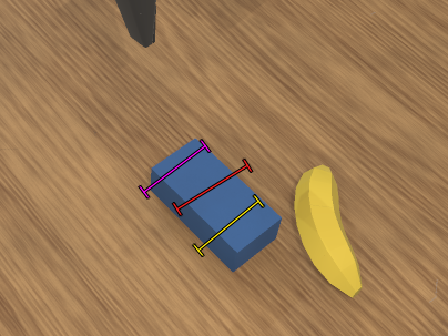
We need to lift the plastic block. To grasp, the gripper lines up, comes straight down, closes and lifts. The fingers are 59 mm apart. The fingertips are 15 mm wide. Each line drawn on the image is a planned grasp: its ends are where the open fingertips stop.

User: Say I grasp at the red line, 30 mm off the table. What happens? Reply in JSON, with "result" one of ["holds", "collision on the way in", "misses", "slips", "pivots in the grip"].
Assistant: {"result": "misses"}
